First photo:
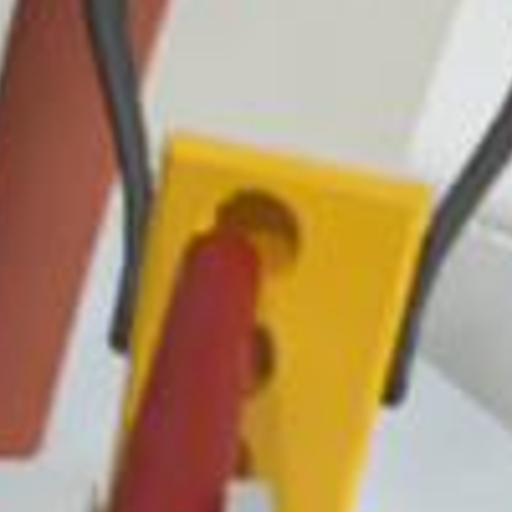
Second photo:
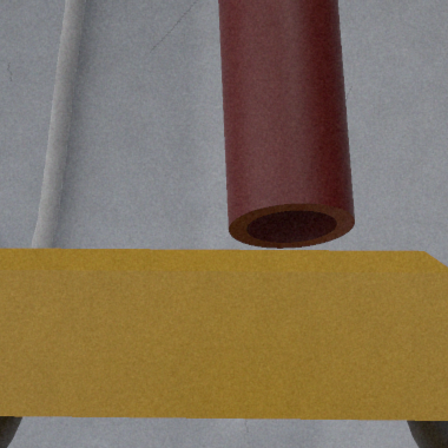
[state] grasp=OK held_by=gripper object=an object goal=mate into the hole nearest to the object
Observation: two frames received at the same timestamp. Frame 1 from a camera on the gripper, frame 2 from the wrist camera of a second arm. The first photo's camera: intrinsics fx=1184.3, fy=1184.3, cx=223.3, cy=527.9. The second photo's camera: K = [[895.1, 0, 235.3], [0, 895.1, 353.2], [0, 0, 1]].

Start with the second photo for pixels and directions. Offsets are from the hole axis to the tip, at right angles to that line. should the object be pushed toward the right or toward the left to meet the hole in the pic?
toward the left
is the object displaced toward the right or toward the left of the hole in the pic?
toward the right
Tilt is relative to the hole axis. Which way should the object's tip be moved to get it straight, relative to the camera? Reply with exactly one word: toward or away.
away
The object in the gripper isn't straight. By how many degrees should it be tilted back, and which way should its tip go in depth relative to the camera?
9°, tip away from the camera
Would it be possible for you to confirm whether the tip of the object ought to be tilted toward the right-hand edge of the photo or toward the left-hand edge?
It ought to be tilted toward the left-hand edge.
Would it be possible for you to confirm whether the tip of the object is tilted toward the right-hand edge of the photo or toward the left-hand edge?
It is tilted toward the right-hand edge.
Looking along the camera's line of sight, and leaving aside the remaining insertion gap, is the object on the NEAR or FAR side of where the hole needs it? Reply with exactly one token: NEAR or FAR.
FAR
